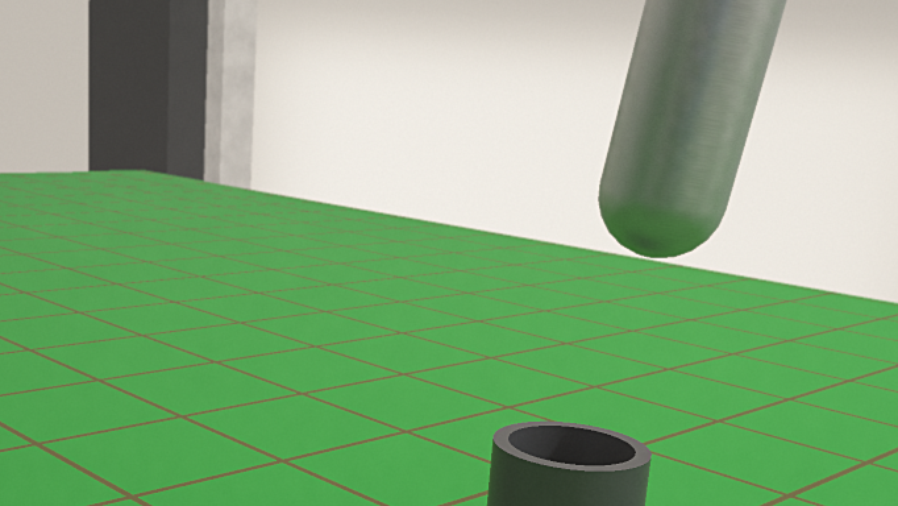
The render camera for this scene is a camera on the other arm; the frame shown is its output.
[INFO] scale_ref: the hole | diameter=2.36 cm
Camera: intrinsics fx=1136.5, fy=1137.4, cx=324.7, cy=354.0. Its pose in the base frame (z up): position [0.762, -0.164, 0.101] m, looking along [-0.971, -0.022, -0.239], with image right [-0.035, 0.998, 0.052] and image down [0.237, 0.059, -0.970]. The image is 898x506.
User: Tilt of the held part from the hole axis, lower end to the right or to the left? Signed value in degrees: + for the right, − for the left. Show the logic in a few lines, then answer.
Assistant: Lower end at (646, 254)
30 mm back along its center line: (692, 84)
If it were straight, that would be at (667, 81)
The difference has a component of 25.0 px to the right
At about 6.1 px/mm, that's 25.0 / 6.1 = 4.1 mm
Its upper end leans asin(4.1 / 30) = 8° that way, so its lower end points to the left
=> -8
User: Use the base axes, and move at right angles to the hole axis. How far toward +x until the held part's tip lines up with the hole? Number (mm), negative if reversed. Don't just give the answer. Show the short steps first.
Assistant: Move to the right ≈ -9.4 mm, along [0.22, 0.97, 0.00]
Move away from the viewer ≈ 1.1 mm, along [-0.97, 0.22, 0.00]
x: -9.4 × 0.22 + 1.1 × -0.97 = -3.1 mm
=> -3.1
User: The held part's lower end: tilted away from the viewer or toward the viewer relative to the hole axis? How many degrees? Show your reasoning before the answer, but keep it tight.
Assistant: If it were straight, the held part would be seen about 82° from end-on
It's seen about 80° from end-on
Its upper end leans 82 - 80 = 2° toward the viewer, so its lower end points away from the viewer
=> 2 degrees away
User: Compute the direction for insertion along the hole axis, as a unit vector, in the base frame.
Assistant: [0.00, 0.00, -1.00]
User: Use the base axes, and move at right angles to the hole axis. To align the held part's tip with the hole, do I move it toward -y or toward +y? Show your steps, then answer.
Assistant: Move to the right ≈ -9.4 mm, along [0.22, 0.97, 0.00]
Move away from the viewer ≈ 1.1 mm, along [-0.97, 0.22, 0.00]
y: -9.4 × 0.97 + 1.1 × 0.22 = -8.9 mm
=> -y
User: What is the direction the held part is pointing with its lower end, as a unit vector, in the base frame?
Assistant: [-0.07, -0.12, -0.99]
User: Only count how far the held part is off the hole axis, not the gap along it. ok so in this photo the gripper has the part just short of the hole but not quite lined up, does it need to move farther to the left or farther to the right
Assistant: farther to the left
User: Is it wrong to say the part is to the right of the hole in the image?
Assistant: No
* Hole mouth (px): (571, 444)
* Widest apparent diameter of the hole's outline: 128 px
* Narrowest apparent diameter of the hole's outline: 37 px
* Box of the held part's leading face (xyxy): [634, 251, 658, 258]
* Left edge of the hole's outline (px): (508, 436)
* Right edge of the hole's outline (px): (635, 452)
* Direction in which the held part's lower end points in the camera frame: [-0.17, 0.93, 0.31]
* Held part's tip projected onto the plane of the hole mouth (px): (622, 452)
